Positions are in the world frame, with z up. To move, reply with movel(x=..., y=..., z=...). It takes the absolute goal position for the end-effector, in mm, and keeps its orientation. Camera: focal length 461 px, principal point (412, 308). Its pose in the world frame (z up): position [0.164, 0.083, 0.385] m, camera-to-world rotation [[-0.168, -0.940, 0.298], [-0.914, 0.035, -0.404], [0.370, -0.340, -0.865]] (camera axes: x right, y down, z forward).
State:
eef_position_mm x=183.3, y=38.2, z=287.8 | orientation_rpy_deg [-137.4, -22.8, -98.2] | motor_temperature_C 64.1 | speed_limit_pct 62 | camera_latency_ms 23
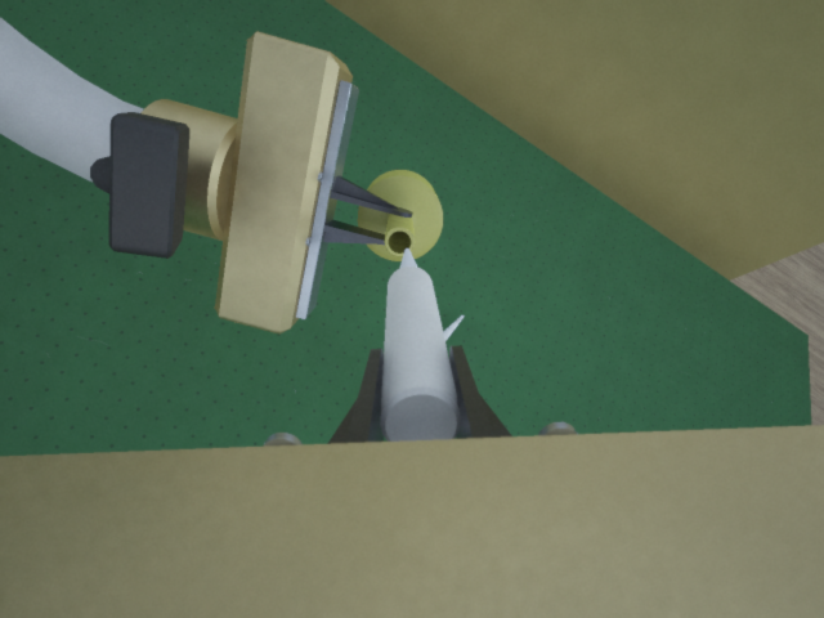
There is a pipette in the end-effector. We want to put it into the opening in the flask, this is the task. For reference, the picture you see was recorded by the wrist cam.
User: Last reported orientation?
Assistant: [-137.4, -22.8, -98.2]
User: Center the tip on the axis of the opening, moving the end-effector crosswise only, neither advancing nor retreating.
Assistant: movel(x=182.5, y=41.2, z=285.5)
